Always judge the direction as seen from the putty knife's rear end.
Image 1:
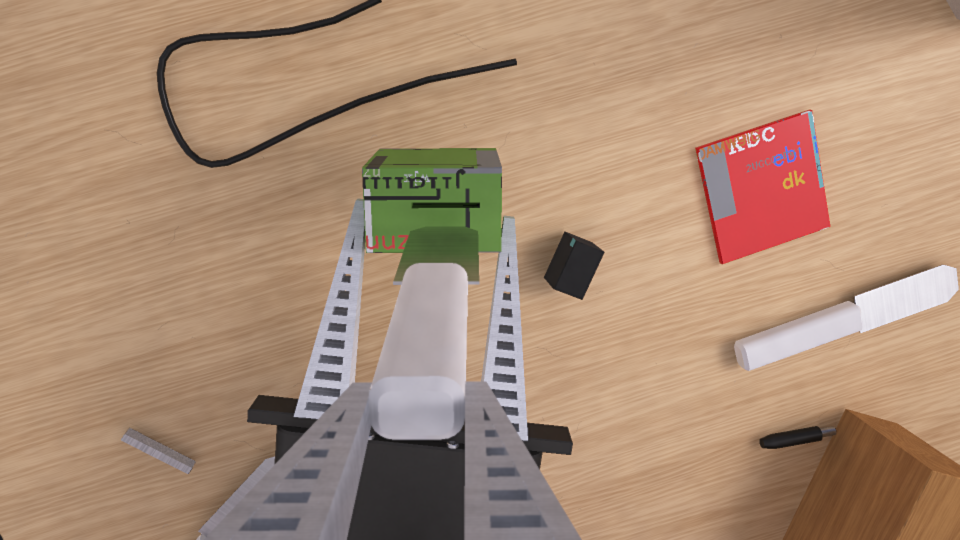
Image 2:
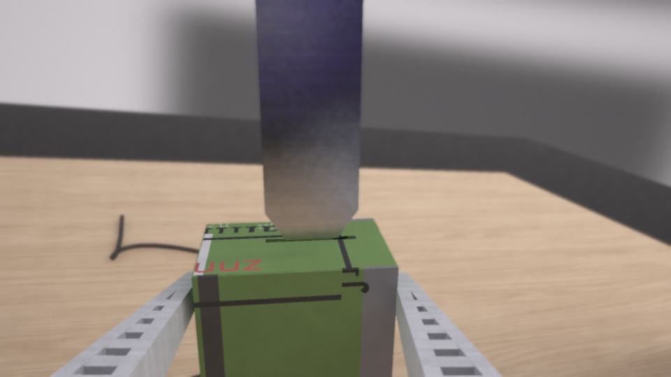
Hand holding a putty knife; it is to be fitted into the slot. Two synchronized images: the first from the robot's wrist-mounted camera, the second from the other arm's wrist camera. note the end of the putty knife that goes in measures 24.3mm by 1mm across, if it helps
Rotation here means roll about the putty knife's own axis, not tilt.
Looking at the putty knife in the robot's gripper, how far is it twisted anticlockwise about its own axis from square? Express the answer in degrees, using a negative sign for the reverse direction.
0
